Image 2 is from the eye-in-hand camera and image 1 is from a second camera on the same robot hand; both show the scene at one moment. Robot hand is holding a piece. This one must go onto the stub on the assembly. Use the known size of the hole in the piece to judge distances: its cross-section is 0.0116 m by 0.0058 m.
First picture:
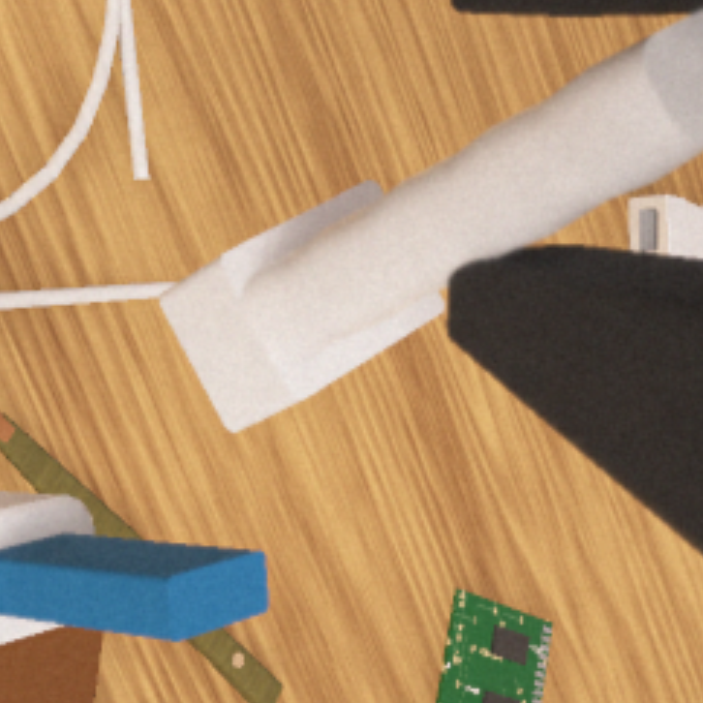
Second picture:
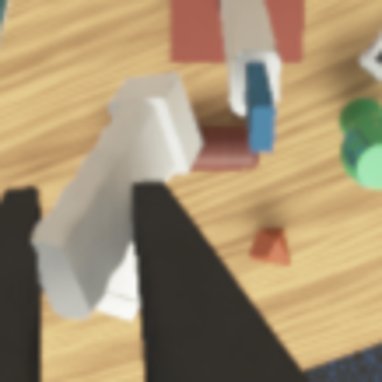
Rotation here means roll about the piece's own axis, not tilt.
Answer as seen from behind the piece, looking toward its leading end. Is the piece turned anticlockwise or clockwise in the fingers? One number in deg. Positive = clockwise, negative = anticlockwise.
-18
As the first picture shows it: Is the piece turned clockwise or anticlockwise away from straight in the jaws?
anticlockwise
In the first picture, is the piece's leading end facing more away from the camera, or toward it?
away
